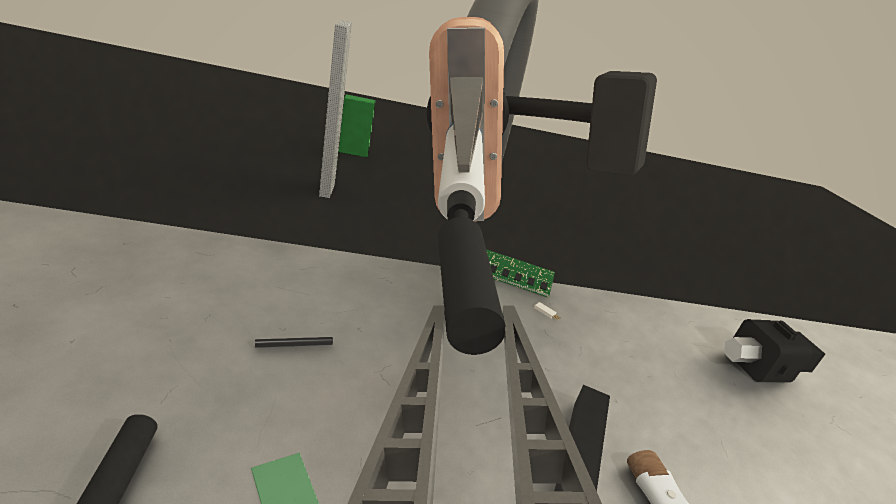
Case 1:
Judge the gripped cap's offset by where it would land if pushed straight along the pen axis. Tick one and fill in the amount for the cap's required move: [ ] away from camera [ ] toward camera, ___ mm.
Toward camera, 1.4 mm
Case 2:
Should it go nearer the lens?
Yes
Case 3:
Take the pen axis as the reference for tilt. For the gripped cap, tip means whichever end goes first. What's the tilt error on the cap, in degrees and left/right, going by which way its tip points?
6° left
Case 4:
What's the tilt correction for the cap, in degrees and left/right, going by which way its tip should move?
6° right
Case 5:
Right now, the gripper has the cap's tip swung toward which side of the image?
Left
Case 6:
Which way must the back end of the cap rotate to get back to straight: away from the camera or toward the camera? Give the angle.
Away from the camera, 2°
